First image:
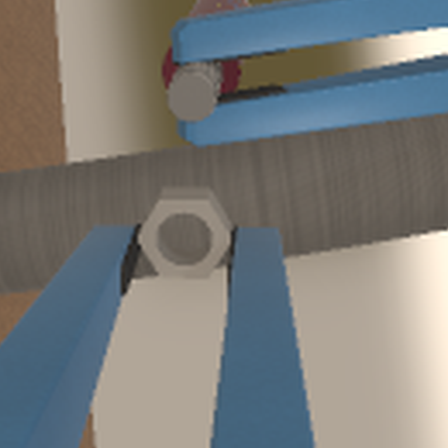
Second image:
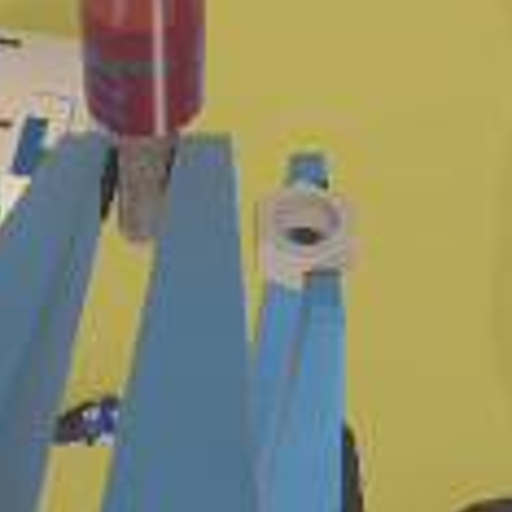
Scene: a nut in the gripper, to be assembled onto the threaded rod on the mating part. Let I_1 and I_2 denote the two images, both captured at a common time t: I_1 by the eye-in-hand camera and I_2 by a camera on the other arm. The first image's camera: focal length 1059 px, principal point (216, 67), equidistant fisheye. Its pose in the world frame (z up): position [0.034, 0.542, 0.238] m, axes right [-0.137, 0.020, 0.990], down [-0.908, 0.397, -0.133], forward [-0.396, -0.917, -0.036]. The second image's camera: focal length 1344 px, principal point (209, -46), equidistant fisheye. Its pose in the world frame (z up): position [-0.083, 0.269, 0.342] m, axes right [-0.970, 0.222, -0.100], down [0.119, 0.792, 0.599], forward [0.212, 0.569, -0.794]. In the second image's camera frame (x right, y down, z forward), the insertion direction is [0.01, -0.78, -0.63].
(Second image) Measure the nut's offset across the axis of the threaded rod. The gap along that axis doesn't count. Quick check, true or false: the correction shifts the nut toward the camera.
True
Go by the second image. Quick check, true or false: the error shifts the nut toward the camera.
False
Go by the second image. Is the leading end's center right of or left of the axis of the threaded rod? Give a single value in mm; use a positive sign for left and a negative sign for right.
-21
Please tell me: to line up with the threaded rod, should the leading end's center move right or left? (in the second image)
Left
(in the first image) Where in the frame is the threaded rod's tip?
(191, 98)
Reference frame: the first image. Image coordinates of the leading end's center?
(187, 225)
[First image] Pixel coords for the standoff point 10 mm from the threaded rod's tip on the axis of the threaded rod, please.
(186, 112)
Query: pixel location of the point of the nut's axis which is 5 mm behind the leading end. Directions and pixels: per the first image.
(185, 235)
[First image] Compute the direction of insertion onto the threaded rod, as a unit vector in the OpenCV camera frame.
[0.05, -0.17, 0.98]
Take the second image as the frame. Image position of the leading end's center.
(305, 219)
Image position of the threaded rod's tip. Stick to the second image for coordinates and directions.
(148, 226)
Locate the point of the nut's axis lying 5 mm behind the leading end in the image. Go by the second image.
(303, 243)
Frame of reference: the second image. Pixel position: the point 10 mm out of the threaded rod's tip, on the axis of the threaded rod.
(149, 272)
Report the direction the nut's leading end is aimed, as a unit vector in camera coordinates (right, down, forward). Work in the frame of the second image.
[0.01, -0.78, -0.62]
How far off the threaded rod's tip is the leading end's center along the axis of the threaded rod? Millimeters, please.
0 mm
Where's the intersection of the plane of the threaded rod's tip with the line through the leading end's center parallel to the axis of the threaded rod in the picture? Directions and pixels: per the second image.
(306, 218)
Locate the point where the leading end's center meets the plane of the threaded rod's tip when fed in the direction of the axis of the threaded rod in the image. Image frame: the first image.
(187, 225)
